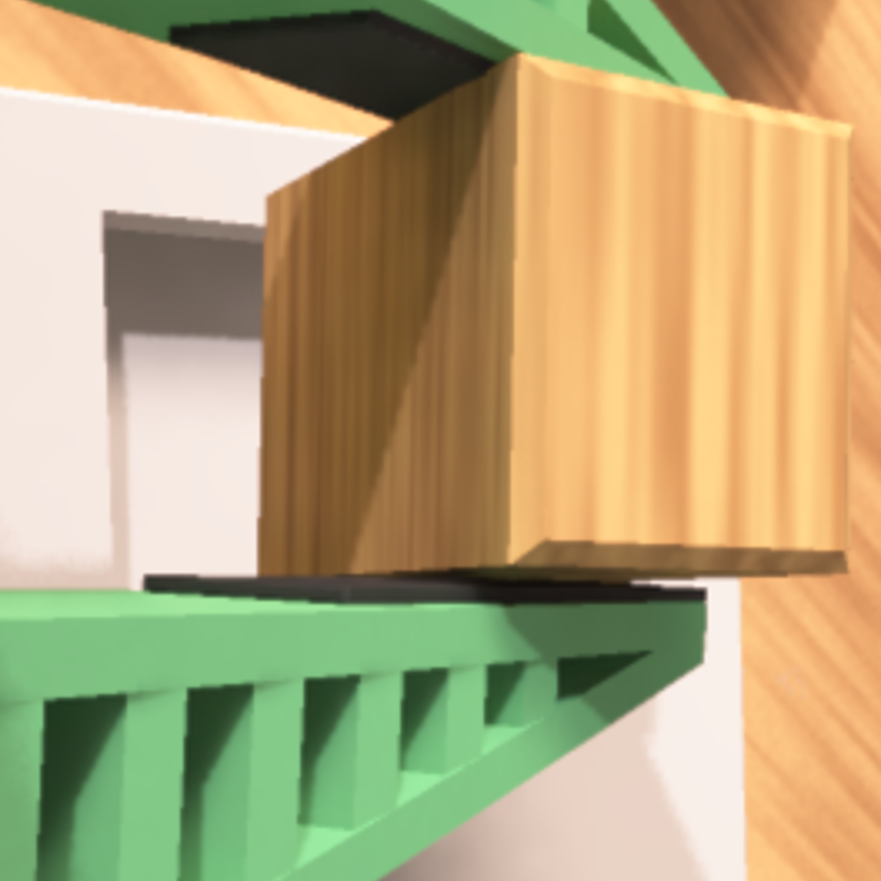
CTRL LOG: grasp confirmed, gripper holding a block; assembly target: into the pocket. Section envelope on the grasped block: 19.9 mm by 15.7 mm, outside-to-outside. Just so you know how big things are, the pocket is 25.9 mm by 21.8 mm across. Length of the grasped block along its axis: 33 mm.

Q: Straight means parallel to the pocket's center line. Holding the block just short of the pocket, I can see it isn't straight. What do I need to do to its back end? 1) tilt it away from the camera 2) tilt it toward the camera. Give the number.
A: 1

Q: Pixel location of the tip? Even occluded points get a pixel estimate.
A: [404, 401]

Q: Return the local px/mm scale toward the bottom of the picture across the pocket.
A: 16.7

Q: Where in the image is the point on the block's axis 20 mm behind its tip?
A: [567, 360]

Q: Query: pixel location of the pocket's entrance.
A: [298, 443]

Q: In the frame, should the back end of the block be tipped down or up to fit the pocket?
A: down

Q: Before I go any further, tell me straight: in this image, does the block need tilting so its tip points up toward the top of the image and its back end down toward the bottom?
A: Yes

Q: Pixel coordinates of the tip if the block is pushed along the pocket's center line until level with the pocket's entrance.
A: [291, 413]

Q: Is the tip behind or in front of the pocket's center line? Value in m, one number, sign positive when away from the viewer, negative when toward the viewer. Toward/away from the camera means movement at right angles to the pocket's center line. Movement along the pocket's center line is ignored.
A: -0.0002

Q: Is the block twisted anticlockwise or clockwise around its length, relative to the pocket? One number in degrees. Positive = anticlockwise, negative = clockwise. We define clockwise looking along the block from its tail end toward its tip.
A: -4

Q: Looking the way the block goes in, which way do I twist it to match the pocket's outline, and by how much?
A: Counterclockwise, 4°

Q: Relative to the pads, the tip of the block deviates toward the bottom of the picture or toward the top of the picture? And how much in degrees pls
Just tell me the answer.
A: 3° down
